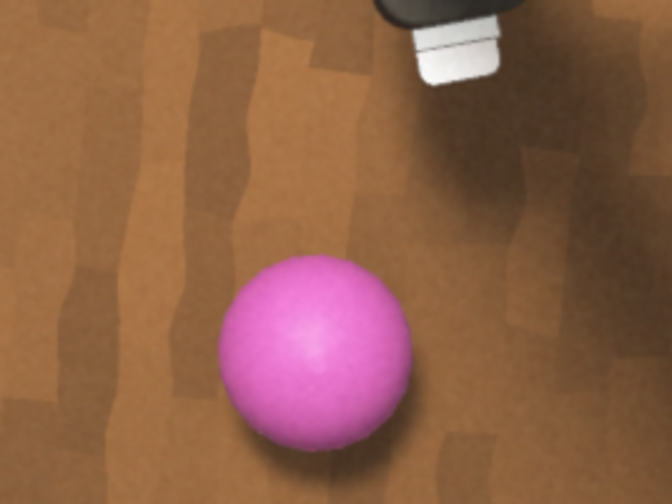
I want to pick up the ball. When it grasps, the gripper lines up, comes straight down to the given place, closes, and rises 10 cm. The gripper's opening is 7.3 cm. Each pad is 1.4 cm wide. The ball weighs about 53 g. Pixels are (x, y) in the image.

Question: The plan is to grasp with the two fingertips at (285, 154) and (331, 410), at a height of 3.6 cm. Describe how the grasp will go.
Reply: A finger hits the ball on the way in.
